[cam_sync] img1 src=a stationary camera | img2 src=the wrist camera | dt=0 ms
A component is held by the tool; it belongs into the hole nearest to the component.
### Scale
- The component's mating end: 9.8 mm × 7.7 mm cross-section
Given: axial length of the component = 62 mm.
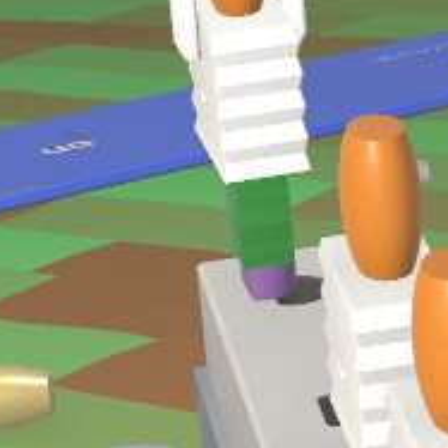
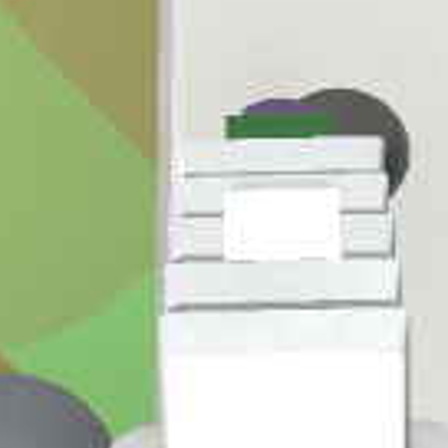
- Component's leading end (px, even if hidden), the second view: (280, 153)
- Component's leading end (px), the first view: (265, 287)
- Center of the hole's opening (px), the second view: (338, 154)
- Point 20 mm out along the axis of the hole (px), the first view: (284, 167)
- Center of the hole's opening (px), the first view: (295, 290)
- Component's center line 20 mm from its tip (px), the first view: (253, 164)
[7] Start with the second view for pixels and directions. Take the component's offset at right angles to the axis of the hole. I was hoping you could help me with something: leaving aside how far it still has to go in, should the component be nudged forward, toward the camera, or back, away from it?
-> back
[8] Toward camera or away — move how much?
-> 0.8 mm away from the camera.
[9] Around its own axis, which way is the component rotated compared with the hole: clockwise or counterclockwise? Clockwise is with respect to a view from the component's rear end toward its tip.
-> Counterclockwise
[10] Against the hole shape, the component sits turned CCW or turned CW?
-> CCW
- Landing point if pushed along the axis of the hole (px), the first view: (265, 293)
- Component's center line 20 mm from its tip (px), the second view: (283, 292)
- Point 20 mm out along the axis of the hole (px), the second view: (351, 292)
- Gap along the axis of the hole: 0.9 mm
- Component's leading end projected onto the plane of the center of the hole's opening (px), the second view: (279, 148)
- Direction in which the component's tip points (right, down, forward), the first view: [0.10, 0.92, 0.38]
